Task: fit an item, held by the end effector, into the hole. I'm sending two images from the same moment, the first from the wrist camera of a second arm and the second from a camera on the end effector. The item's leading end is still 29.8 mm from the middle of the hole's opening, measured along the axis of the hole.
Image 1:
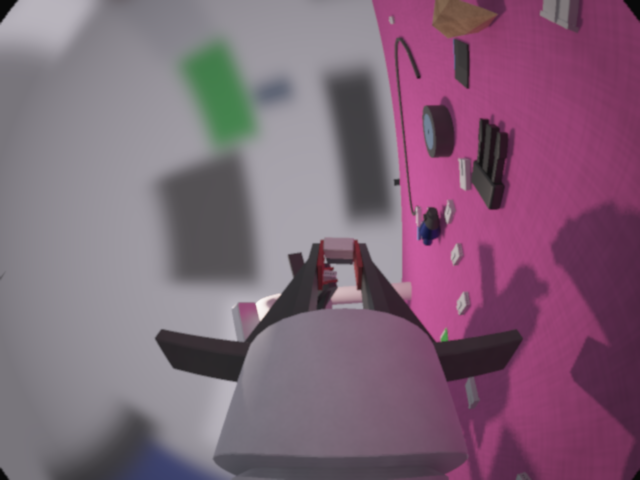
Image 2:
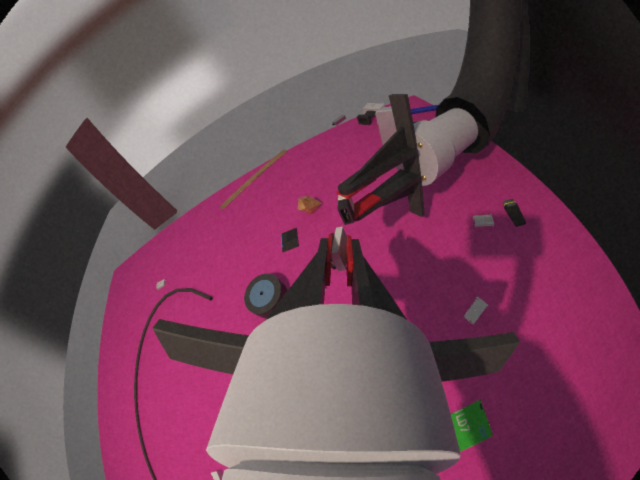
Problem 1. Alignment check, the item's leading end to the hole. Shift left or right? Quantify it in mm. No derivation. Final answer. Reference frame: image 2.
right, 1.7 mm
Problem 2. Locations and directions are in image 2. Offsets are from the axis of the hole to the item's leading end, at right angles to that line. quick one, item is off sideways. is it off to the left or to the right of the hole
to the left
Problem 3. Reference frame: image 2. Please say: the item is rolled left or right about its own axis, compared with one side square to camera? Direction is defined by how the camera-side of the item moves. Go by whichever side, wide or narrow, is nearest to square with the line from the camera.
left
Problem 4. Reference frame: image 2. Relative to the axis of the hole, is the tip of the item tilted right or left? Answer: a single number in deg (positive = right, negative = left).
5
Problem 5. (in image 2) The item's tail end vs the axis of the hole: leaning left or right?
left
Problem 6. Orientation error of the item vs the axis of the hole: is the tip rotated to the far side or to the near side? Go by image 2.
far side
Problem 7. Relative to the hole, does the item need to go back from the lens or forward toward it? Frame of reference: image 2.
Back from the lens, 9.9 mm.
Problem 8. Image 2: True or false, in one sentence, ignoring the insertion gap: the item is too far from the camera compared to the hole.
False, it is not too far from the camera.
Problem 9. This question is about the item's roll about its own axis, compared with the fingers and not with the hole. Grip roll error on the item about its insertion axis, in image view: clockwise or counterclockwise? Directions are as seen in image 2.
counterclockwise
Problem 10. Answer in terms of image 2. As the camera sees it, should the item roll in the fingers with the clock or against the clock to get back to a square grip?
with the clock
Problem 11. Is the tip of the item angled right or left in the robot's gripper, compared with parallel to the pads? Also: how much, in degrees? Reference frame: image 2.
right, 6°
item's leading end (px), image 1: [328, 273]
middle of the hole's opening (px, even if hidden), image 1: [340, 258]
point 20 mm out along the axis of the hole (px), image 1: [341, 267]
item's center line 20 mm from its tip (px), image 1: [327, 278]
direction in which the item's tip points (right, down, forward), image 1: [-0.02, -0.33, -0.94]
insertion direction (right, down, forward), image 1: [-0.11, -0.39, -0.92]
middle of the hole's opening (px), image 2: [346, 216]
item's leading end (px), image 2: [342, 234]
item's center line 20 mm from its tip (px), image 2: [338, 257]
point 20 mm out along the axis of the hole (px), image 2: [345, 235]
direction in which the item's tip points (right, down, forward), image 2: [0.18, -0.68, 0.71]
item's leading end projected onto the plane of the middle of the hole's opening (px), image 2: [344, 205]
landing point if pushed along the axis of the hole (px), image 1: [324, 260]
